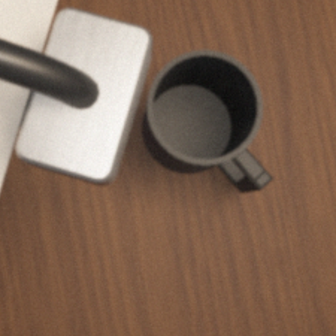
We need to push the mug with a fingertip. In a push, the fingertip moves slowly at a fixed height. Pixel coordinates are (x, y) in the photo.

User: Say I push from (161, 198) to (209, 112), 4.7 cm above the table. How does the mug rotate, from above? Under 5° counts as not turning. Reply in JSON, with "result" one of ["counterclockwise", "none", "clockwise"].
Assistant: {"result": "none"}
